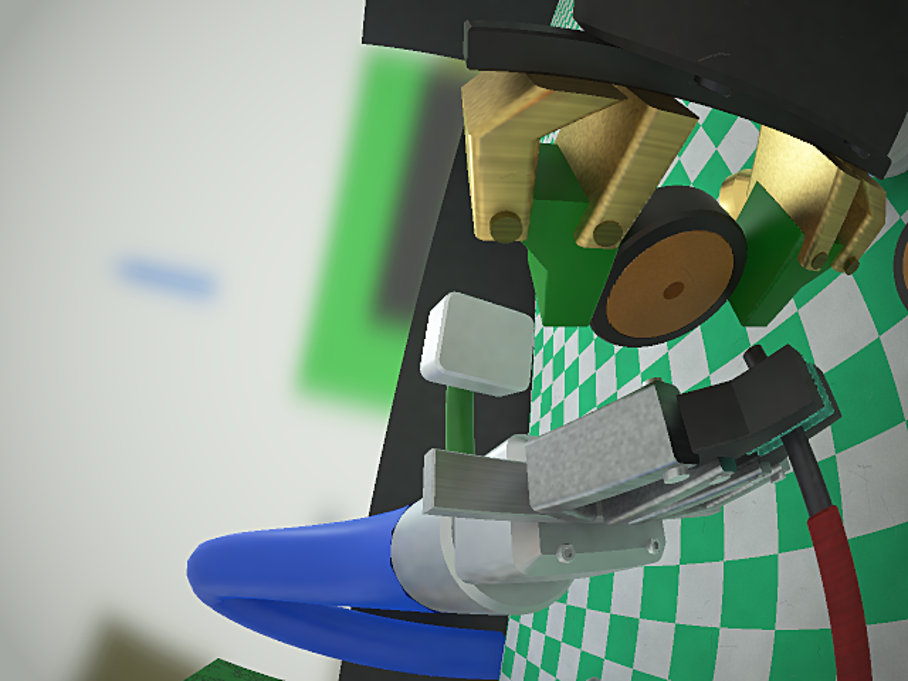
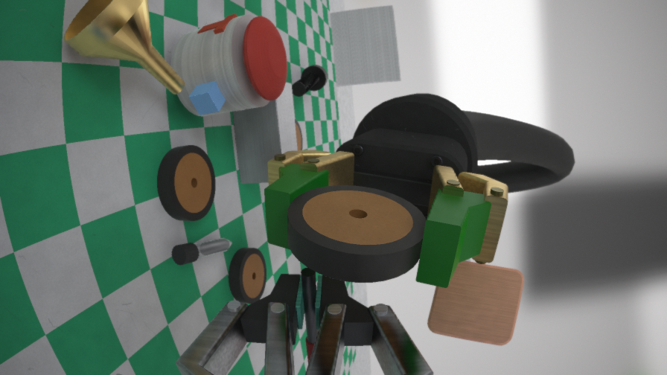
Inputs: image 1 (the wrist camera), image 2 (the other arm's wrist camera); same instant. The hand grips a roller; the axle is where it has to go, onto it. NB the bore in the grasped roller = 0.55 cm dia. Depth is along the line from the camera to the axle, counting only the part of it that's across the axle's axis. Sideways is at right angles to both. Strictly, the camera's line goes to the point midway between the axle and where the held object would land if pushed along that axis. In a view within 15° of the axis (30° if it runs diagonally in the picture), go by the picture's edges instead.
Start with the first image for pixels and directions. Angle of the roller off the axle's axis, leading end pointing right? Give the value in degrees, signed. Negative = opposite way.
1
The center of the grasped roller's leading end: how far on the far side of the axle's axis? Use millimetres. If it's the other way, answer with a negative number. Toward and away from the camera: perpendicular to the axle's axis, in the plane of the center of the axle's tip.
-14
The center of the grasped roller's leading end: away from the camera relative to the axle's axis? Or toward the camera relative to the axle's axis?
toward
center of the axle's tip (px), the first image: [752, 352]
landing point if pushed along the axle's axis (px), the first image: [703, 346]
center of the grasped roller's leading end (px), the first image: [673, 290]
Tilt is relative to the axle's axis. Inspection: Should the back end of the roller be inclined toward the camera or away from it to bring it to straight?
The back end should be inclined 5° away from the camera.
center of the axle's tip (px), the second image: [308, 271]
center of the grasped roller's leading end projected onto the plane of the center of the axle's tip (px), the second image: [353, 279]
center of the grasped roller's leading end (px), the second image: [354, 240]
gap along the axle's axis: 16 mm
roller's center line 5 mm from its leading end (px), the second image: [356, 227]
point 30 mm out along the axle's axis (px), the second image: [303, 193]
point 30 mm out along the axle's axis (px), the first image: [697, 263]
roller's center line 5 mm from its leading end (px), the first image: [664, 275]
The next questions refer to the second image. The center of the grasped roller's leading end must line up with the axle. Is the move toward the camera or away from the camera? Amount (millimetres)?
away, 5 mm
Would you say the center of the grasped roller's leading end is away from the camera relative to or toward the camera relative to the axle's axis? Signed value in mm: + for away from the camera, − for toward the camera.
-5
